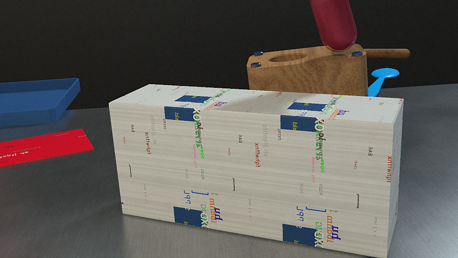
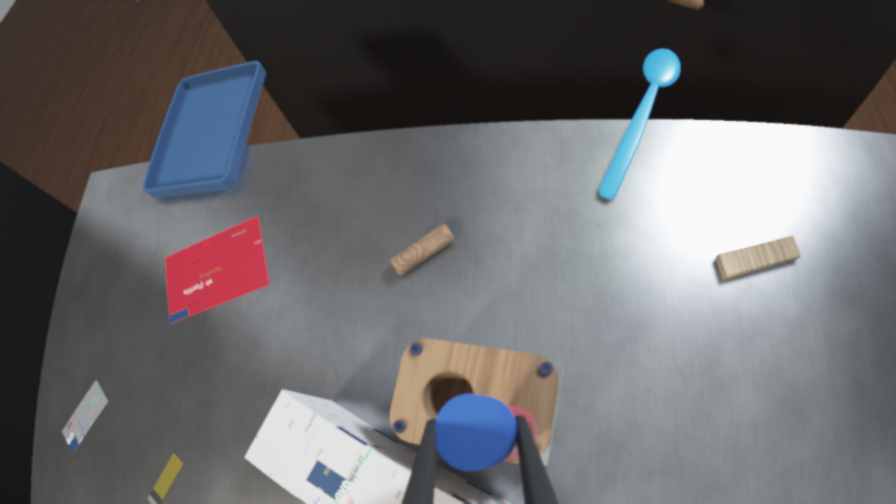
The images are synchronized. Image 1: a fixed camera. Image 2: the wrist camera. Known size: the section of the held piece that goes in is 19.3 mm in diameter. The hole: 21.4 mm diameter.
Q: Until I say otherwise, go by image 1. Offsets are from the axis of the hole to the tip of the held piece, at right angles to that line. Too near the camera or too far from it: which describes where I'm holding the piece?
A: Too near the camera.
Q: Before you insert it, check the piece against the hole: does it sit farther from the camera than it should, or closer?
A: Closer
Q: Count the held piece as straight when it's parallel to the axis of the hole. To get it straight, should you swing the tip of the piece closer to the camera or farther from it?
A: closer
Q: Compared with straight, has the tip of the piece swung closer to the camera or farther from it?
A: farther
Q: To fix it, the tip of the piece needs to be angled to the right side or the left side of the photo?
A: It needs to be angled to the left side.
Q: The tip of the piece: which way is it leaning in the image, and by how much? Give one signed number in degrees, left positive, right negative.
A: -12°
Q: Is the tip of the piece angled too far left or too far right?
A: Too far right
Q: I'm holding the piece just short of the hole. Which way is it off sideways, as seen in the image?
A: Right.
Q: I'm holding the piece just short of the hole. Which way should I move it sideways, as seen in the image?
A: Left.
